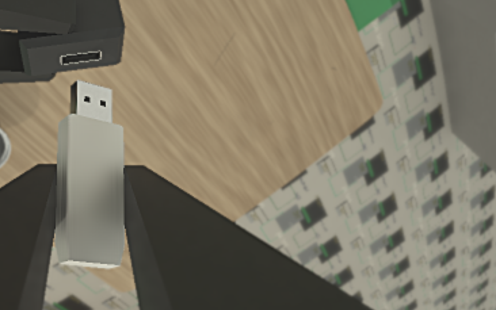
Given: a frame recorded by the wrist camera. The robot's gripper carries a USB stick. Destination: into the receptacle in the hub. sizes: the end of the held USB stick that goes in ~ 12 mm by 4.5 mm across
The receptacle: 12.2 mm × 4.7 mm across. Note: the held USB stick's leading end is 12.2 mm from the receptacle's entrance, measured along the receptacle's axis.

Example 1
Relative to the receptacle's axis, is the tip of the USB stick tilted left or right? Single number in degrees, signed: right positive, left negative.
9

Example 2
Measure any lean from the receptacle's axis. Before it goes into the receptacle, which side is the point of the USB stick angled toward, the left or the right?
It's angled toward the right.

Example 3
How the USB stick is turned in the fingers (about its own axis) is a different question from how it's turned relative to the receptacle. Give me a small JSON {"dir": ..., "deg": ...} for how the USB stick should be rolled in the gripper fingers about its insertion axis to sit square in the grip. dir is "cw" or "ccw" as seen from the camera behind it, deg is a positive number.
{"dir": "ccw", "deg": 29}

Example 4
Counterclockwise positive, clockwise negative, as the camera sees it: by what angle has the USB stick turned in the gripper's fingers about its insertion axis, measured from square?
-29°

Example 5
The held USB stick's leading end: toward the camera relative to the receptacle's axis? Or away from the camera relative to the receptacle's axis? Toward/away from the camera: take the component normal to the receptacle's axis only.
Toward

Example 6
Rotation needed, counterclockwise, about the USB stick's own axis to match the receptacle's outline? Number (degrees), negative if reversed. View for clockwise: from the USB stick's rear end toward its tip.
29

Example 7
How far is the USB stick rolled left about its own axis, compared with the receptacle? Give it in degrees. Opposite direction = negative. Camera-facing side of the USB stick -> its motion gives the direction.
-29

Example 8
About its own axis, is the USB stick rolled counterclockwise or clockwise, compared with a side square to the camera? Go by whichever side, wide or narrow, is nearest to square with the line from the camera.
Clockwise

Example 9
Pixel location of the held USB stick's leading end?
(91, 87)

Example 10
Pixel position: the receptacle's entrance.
(80, 57)

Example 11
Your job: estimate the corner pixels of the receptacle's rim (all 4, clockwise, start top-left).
(61, 56), (100, 51), (100, 59), (61, 64)

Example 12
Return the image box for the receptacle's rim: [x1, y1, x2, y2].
[61, 51, 100, 64]

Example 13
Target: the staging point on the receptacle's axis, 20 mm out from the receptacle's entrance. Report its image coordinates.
(90, 114)

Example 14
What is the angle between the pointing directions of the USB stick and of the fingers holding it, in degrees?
57 deg

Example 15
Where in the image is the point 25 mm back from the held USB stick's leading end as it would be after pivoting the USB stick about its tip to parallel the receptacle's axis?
(105, 165)

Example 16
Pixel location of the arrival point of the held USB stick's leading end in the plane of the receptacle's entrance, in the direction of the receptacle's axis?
(85, 52)

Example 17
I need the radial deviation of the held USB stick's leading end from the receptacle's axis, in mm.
2.9 mm
